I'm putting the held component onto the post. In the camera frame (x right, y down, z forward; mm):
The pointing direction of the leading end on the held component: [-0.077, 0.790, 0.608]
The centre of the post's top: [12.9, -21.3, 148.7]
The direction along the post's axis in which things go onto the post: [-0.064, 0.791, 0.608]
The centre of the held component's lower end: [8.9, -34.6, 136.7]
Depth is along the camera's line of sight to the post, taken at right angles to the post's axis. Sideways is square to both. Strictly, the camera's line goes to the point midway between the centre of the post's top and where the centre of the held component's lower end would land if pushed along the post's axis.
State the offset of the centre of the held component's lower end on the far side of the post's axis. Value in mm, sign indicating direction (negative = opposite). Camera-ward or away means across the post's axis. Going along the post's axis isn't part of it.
-2.0
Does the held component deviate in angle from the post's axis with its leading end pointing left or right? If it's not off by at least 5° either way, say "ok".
ok
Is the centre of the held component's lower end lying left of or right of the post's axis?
left
